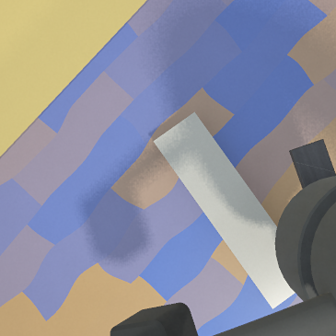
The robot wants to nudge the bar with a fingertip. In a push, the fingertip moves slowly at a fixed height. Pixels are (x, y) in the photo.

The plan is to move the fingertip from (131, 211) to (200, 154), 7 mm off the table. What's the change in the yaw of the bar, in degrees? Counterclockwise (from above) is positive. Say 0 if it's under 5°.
-19
